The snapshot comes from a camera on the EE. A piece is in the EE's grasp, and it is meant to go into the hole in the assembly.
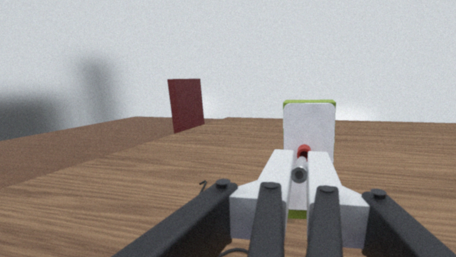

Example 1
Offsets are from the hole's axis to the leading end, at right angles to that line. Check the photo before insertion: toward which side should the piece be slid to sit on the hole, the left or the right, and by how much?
The right, 1 mm

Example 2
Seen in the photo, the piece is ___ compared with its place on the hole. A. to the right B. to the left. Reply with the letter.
B

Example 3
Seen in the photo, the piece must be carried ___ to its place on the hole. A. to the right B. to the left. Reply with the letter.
A

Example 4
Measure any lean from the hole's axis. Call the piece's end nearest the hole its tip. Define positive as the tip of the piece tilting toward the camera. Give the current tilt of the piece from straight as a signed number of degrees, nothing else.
-14

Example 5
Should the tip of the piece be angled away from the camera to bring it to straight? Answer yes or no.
no

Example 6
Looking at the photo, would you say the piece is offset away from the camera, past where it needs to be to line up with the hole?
No

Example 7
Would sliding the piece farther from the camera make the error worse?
No

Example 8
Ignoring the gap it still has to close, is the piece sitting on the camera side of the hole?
Yes
